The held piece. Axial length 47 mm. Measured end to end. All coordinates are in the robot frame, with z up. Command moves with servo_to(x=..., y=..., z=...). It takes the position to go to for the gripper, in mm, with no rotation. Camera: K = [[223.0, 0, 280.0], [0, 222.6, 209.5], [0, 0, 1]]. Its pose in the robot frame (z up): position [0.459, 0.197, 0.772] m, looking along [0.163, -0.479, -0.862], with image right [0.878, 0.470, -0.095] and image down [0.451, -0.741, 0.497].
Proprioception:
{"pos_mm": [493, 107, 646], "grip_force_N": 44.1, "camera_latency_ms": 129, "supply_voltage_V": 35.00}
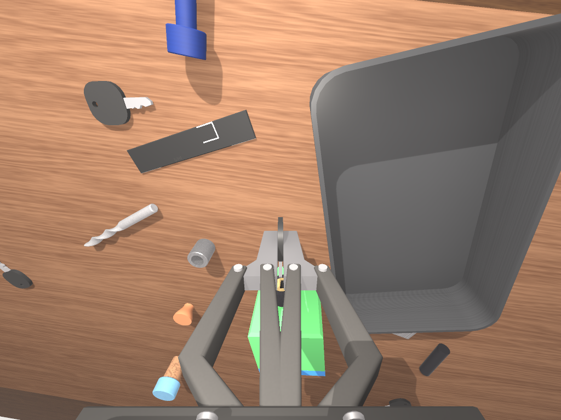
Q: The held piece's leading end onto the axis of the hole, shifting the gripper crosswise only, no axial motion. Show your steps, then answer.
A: Now at [493, 107, 646]
Move by [0, 0, 1]
x: 493 + 0 = 493
y: 107 + 0 = 107
z: 646 + 1 = 647
Answer: servo_to(x=493, y=107, z=647)
